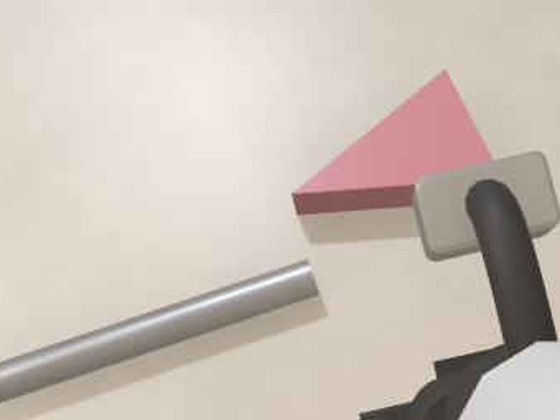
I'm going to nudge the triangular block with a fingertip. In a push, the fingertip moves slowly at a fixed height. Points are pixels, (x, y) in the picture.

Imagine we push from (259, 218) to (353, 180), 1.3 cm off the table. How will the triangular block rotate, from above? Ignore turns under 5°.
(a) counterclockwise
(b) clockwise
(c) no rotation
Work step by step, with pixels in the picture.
In the picture, it goes mostly right.
The center of mass is at (414, 157).
The push's line passes through the center of mass.
Pushing right, through the center of mass, slides it with almost no turn.
Answer: c
